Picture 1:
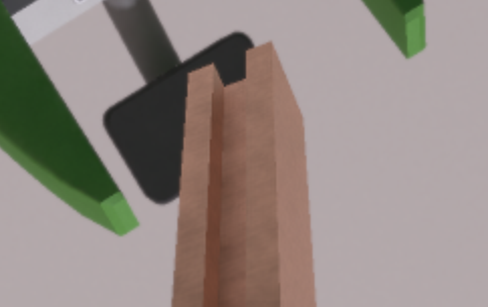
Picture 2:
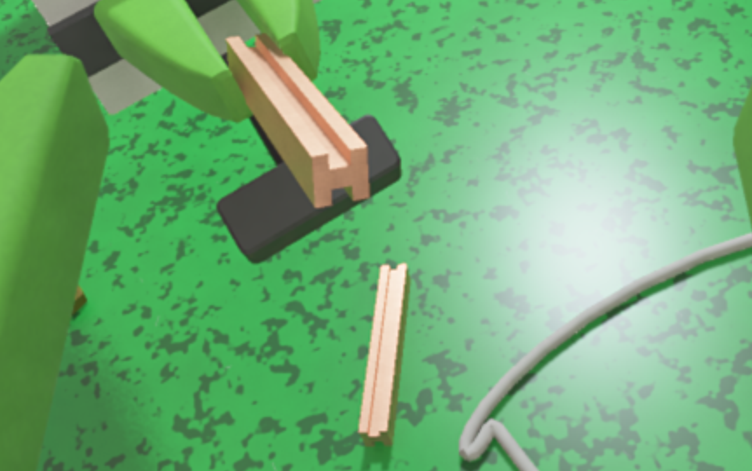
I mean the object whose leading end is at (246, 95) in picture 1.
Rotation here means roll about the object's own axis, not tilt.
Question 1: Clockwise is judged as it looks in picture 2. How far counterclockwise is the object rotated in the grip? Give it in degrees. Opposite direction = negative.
-22
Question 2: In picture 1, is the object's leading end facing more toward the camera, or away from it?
Away
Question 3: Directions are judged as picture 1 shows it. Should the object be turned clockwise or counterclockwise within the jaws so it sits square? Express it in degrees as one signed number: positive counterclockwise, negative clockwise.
-22
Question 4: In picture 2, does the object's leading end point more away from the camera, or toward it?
Toward
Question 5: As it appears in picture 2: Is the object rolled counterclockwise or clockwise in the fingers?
Clockwise
